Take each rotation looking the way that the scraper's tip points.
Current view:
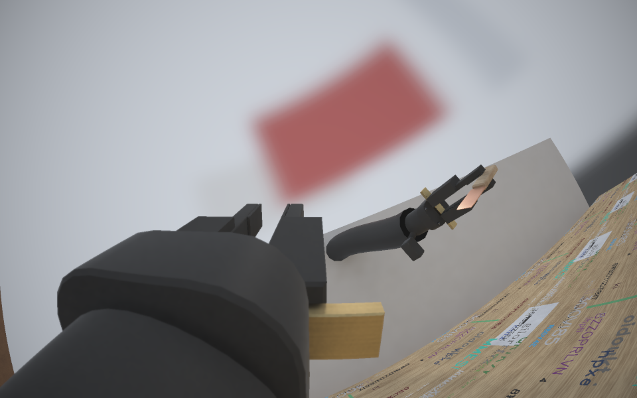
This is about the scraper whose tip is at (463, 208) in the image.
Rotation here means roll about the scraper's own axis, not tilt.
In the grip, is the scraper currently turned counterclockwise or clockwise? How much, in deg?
counterclockwise, 17°
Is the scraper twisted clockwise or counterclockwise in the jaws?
counterclockwise
